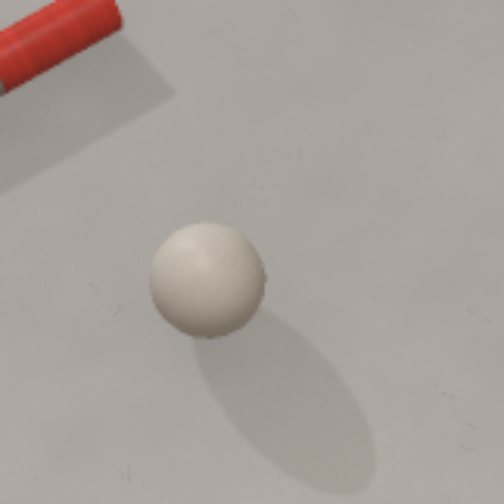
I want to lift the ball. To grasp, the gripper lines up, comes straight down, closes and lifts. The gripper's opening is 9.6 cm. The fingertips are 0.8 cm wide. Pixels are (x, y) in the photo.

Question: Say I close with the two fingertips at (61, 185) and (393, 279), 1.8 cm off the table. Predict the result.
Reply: A finger catches its edge, and pushes it aside.
